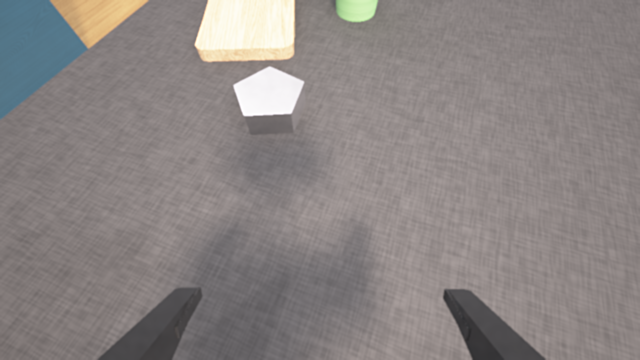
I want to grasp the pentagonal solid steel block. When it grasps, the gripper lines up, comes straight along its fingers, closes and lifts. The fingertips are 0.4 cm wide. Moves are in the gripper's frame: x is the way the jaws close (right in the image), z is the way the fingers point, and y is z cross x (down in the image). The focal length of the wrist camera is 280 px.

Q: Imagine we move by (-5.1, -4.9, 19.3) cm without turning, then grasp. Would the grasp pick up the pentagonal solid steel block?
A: Yes.

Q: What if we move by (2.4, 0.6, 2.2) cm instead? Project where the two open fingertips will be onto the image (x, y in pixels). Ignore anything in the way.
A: (285, 264) and (478, 265)

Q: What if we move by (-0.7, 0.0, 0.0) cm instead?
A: (179, 291) and (420, 292)

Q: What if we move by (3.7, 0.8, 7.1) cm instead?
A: (318, 214) and (455, 215)

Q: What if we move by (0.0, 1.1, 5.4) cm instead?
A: (247, 233) and (397, 233)

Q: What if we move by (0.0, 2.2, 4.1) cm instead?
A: (242, 267) and (402, 268)
